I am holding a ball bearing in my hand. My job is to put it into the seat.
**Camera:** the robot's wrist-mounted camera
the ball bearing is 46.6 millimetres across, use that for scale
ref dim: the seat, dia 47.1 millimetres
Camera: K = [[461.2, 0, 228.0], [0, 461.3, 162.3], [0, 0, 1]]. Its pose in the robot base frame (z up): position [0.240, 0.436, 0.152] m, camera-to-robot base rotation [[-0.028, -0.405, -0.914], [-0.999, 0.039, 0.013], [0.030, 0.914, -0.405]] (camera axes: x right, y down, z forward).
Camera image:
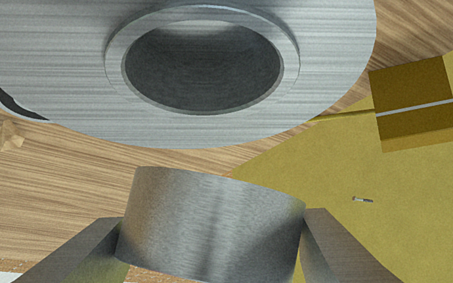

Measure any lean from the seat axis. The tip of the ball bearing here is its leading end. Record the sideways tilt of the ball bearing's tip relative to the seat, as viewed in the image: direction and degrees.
Right, 13°

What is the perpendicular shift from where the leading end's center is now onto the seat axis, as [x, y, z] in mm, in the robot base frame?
[0.0, 4.4, 0.0]

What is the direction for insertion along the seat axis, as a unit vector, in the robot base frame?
[0.00, 0.00, -1.00]

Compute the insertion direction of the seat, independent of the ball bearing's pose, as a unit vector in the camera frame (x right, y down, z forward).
[-0.03, -0.91, 0.41]

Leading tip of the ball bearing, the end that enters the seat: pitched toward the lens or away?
Toward the lens

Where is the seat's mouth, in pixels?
[203, 75]

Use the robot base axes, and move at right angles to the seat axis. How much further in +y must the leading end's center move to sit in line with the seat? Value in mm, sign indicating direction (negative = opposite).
4.4

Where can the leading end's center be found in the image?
[220, 188]

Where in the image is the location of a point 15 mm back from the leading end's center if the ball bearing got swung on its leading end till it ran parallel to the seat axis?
[222, 243]

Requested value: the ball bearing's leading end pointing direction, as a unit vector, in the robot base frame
[0.22, -0.24, -0.94]

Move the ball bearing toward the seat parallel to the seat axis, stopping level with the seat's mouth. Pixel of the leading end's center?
[217, 74]

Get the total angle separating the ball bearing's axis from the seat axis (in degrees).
19
